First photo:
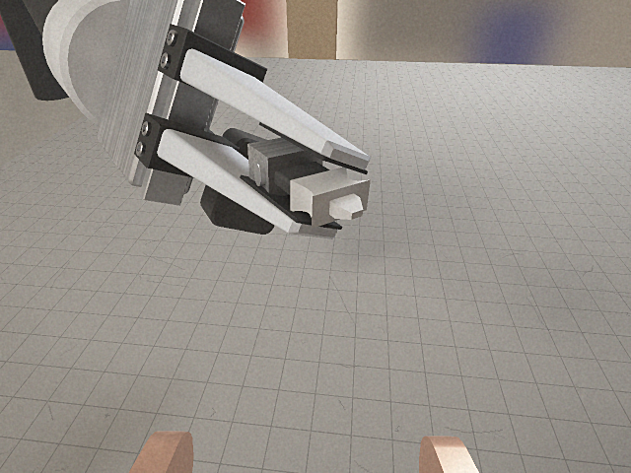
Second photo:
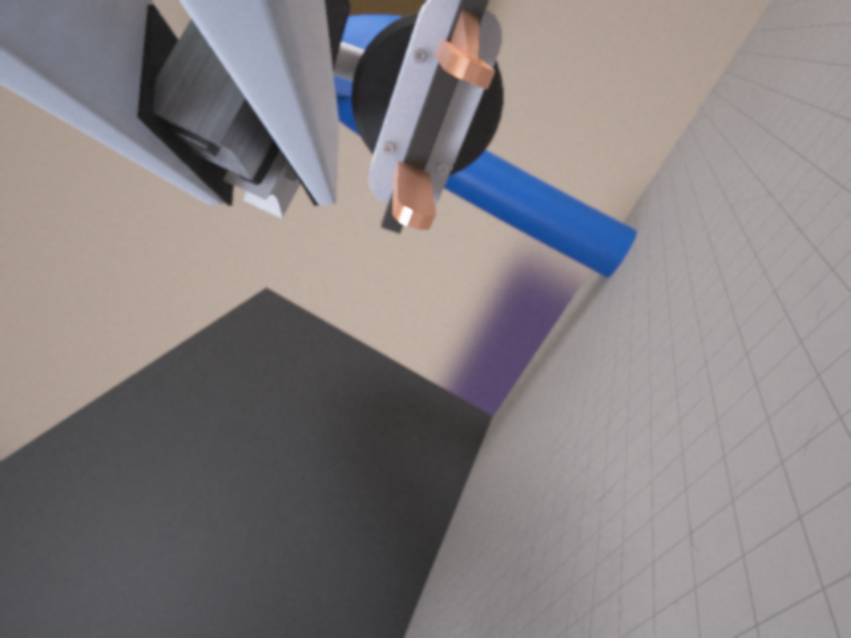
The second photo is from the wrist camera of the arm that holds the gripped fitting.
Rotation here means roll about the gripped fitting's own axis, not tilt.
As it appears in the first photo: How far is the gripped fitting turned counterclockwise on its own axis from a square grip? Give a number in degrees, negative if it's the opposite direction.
26
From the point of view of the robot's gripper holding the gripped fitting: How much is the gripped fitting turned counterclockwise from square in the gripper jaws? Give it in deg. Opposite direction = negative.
-26
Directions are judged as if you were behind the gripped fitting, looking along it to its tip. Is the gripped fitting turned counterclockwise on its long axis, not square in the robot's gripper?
No
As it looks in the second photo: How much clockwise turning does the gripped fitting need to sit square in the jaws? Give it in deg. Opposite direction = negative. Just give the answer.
-26
